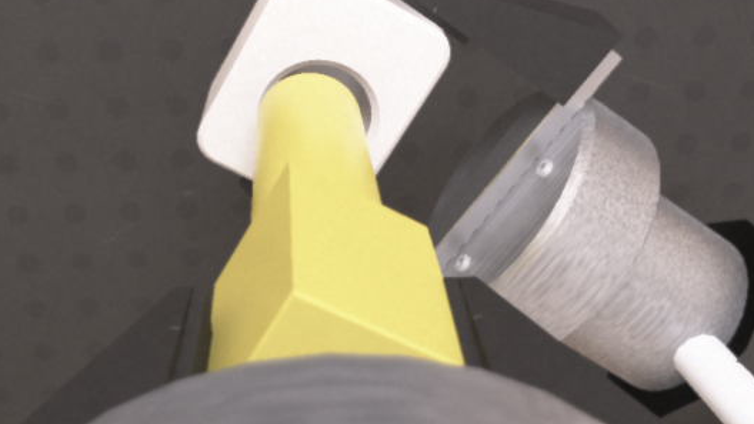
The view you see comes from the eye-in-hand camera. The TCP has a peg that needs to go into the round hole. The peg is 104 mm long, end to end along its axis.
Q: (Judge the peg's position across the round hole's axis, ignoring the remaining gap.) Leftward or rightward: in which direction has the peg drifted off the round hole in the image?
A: Leftward

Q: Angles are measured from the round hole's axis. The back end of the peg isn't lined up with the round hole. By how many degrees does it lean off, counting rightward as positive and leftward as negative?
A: +2°

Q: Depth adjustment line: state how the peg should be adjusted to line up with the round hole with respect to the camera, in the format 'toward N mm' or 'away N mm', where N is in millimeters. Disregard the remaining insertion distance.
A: away 2.4 mm
